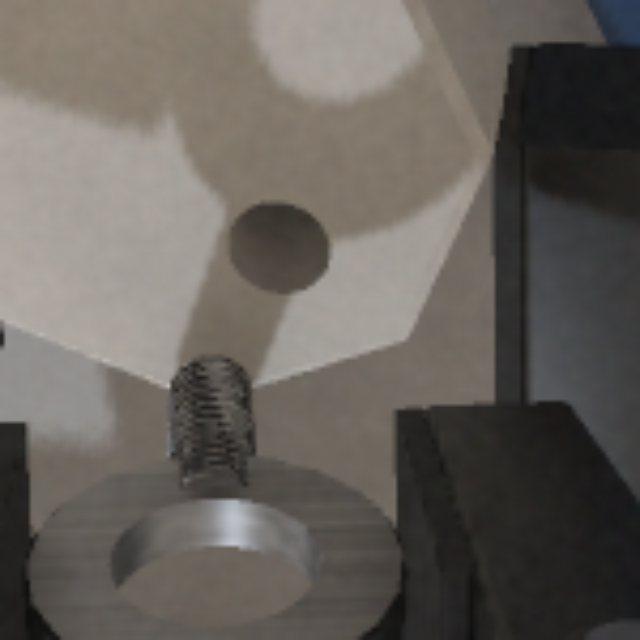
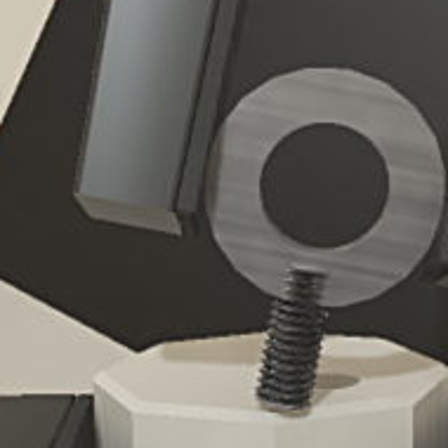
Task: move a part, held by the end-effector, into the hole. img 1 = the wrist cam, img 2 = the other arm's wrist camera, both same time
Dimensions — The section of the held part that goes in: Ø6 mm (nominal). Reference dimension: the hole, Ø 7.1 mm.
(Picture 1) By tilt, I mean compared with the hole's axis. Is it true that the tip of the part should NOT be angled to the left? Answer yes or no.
yes
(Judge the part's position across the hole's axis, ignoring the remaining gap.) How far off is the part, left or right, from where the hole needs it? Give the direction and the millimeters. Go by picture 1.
1.2 mm left
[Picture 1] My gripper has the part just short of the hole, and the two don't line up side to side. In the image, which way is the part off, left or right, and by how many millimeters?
Left, 1.2 mm
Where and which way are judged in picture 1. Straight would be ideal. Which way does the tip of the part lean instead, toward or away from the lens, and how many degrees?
Away from the lens, 4°
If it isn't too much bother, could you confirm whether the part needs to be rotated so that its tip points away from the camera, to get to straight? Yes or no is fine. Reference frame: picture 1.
No
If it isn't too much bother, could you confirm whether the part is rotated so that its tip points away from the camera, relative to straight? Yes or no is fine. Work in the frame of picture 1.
Yes
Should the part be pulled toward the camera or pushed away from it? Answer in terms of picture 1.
pulled
